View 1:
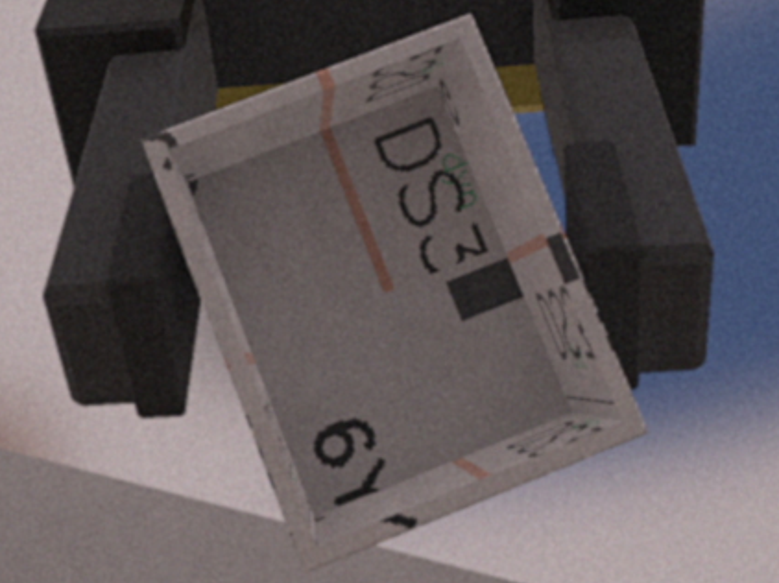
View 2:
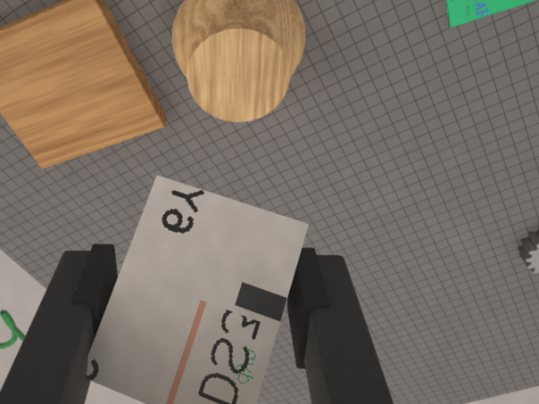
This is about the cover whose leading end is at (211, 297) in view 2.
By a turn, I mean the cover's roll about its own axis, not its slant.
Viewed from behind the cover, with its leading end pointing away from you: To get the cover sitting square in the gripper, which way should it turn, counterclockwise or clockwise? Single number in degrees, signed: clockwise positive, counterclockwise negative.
-18
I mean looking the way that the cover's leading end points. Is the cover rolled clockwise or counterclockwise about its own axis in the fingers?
clockwise
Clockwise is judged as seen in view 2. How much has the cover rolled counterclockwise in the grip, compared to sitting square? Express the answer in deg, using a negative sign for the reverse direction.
-18
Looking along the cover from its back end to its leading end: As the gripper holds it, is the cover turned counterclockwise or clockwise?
clockwise
